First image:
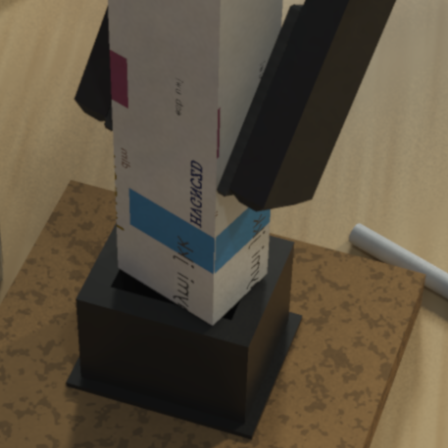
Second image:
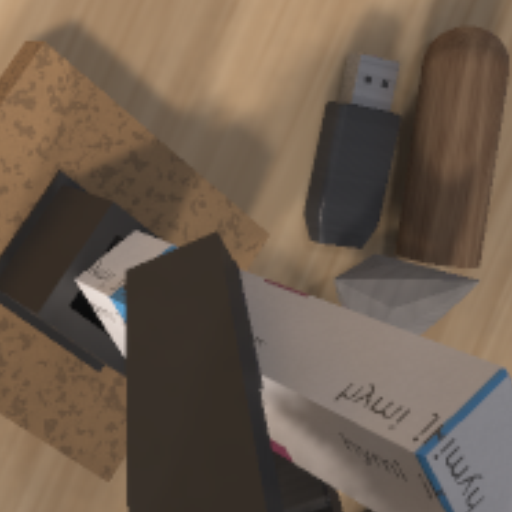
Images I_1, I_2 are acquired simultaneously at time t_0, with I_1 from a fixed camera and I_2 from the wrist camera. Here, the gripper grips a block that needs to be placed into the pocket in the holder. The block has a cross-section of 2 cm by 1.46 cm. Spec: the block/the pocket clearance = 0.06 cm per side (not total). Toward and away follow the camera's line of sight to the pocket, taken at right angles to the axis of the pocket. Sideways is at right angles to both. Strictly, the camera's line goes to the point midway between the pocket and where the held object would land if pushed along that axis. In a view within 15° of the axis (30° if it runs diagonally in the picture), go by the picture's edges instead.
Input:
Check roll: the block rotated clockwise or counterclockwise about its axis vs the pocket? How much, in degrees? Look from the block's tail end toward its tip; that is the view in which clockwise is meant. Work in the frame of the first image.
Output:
Clockwise, 19°

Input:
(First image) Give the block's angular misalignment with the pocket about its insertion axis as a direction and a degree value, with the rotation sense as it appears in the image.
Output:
clockwise 19 deg

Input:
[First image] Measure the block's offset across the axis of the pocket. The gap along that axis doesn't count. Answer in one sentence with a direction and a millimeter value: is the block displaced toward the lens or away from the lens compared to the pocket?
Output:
It is displaced 0.7 mm toward the lens.

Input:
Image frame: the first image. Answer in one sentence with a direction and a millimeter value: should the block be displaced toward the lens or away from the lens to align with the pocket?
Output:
It should be displaced 0.7 mm away from the lens.
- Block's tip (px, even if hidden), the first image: (192, 272)
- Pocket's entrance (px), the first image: (186, 270)
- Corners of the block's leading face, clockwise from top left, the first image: (122, 269), (173, 223), (262, 275), (212, 324)
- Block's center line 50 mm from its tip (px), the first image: (194, 44)
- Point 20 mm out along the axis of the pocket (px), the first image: (187, 186)
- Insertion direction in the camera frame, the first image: [-0.03, 0.63, 0.77]
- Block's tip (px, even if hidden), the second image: (129, 295)
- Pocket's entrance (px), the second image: (132, 300)
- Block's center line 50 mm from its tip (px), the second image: (309, 383)
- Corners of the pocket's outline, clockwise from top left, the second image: (116, 234), (193, 293), (147, 363), (68, 306)
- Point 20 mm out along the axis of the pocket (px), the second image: (192, 329)
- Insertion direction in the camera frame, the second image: [-0.39, -0.14, 0.91]
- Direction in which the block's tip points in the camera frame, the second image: [-0.39, -0.14, 0.91]
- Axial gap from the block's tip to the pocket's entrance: 0.1 mm
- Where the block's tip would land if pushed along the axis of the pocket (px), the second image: (129, 295)
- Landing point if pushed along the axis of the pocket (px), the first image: (192, 273)
